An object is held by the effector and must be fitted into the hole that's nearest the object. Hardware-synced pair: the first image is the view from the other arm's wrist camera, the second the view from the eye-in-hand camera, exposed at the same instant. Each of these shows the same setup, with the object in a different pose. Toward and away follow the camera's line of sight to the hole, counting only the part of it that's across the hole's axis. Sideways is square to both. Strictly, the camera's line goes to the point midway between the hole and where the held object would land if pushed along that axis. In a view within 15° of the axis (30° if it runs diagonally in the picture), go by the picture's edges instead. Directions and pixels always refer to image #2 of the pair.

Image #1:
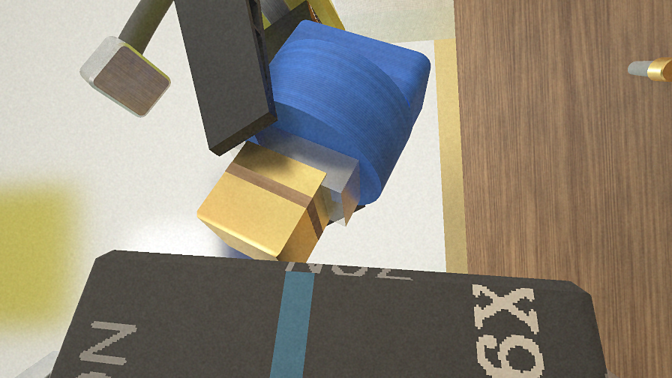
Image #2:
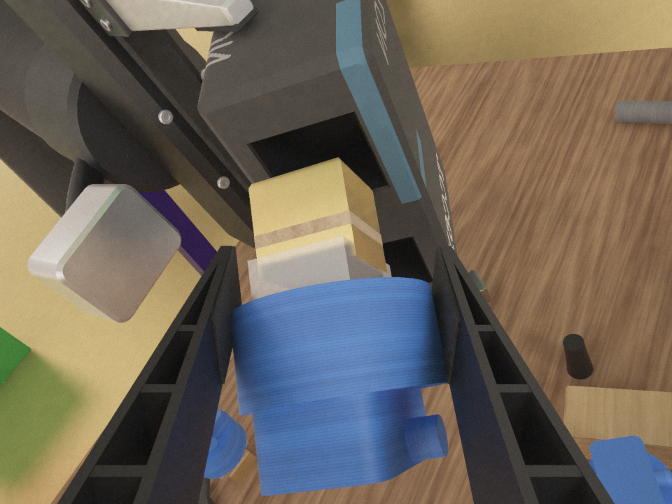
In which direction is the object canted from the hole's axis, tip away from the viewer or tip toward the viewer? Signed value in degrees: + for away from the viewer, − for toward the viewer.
-20
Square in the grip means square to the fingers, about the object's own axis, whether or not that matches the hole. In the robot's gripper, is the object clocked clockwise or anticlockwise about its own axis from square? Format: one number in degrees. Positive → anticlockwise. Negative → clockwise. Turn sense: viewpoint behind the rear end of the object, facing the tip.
+22
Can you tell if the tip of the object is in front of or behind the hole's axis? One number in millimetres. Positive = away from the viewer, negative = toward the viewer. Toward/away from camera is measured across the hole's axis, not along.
0
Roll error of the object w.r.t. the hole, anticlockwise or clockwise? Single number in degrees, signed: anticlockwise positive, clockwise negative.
+2
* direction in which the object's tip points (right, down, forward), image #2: [-0.15, -0.95, 0.27]
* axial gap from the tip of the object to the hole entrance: 6 mm

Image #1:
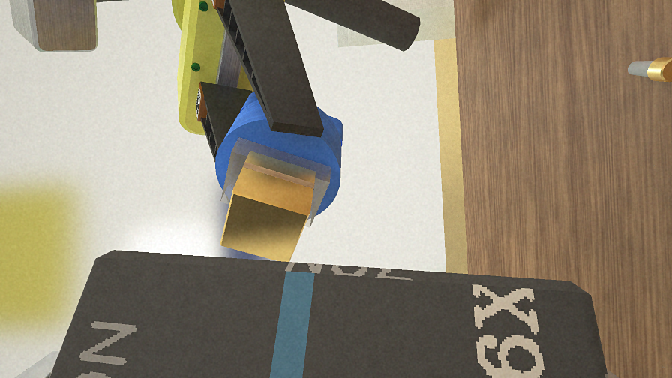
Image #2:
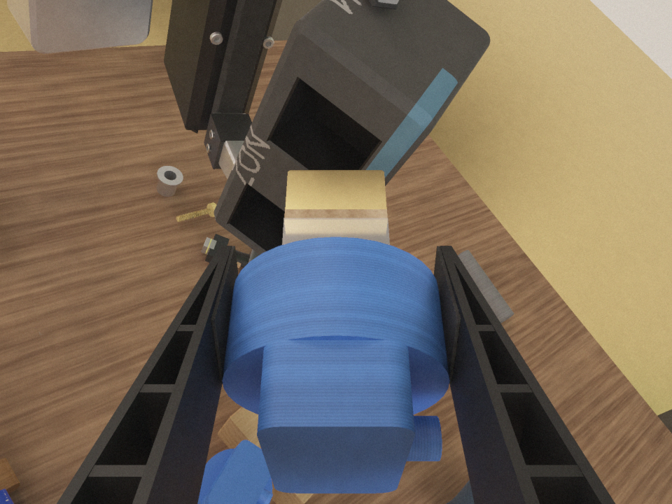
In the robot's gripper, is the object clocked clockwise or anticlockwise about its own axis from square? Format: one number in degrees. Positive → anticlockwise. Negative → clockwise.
0
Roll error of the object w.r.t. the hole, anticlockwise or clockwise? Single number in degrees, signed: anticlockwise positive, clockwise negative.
+24
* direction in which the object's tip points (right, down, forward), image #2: [0.00, -0.81, 0.59]
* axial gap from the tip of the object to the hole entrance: 16 mm

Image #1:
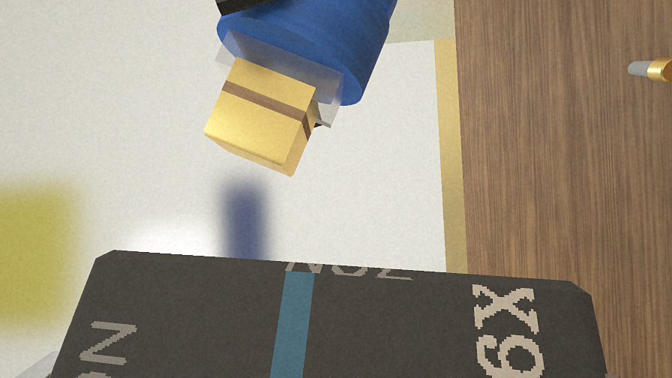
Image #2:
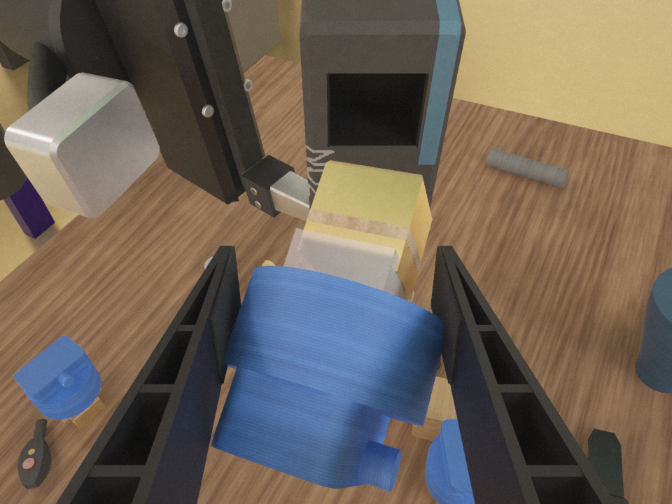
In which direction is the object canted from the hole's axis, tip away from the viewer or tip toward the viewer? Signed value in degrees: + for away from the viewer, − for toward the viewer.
-18
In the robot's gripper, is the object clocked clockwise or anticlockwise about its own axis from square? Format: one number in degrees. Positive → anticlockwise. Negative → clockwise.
+15
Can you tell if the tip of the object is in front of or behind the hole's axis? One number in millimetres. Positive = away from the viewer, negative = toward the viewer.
-6
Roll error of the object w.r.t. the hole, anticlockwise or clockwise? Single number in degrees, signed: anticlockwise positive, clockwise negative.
+12
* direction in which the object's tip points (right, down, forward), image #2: [0.29, -0.92, 0.26]
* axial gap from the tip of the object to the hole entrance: 33 mm

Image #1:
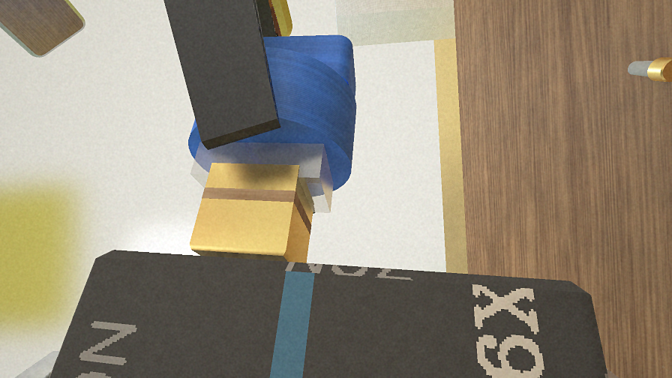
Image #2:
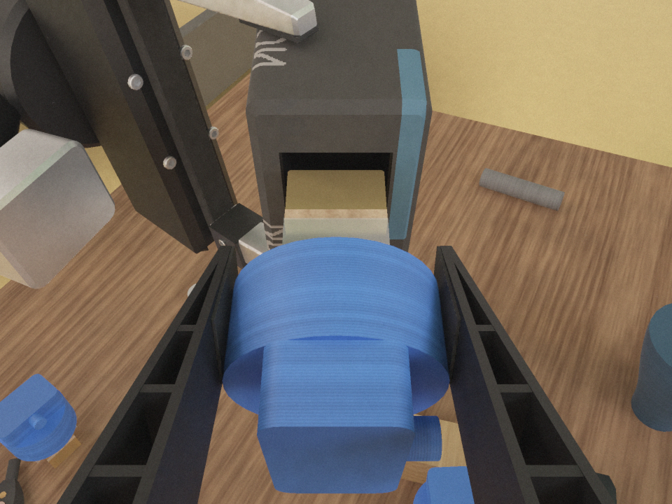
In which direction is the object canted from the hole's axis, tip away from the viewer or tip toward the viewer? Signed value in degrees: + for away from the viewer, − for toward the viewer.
0
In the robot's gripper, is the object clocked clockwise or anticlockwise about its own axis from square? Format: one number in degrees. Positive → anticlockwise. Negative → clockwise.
0
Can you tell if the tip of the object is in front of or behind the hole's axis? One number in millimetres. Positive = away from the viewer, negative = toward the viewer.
0
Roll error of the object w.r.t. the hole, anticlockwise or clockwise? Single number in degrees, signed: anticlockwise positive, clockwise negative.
0
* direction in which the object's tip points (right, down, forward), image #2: [0.00, -0.81, 0.59]
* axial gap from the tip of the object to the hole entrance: 3 mm
